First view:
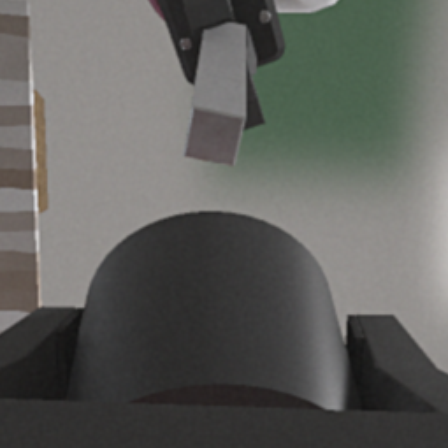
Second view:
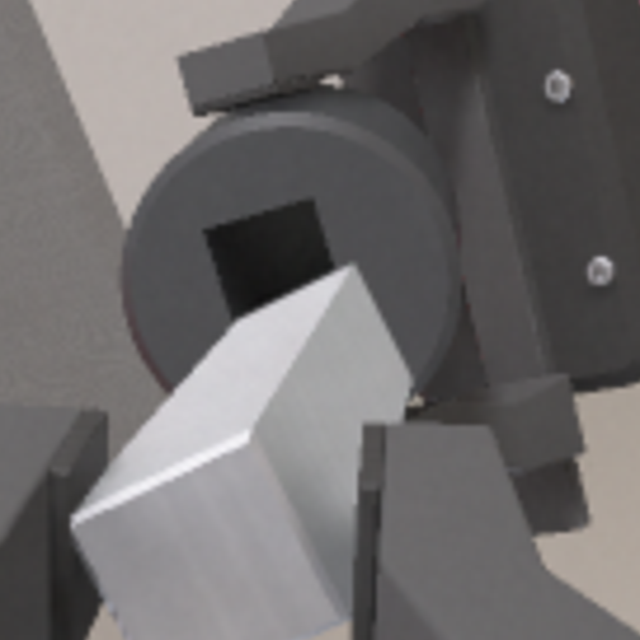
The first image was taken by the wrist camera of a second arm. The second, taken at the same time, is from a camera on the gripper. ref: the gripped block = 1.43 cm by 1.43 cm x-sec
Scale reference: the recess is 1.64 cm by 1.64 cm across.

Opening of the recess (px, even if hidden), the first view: (224, 319)
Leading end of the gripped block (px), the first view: (213, 137)
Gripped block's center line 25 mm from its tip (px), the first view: (216, 104)
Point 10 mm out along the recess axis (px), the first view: (222, 291)
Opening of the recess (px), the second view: (274, 268)
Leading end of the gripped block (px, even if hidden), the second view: (325, 349)
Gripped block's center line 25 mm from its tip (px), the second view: (302, 391)
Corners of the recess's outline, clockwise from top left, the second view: (202, 229), (312, 196), (346, 306), (237, 337)
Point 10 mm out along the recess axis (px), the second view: (268, 281)
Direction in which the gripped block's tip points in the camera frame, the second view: [0.12, -0.23, 0.97]
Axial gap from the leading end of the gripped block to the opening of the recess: 64.5 mm
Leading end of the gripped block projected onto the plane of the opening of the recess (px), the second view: (353, 250)
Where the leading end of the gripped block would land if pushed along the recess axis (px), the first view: (222, 271)

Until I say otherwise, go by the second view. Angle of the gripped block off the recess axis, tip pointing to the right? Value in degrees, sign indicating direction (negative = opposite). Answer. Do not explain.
2

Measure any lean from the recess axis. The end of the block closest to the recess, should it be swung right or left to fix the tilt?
It should be swung left.

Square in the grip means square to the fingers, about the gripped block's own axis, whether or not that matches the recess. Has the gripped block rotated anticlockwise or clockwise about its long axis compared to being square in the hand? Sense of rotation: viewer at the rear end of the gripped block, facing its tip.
Anticlockwise

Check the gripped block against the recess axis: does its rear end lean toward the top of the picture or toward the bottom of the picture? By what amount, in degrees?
3° up

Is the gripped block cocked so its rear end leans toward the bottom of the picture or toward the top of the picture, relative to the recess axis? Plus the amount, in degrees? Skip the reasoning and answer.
3° up

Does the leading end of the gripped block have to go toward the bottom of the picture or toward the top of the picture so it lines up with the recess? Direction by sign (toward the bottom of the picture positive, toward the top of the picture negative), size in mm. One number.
2.8

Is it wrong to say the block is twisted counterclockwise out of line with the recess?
No

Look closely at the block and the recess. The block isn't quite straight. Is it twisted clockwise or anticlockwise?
anticlockwise
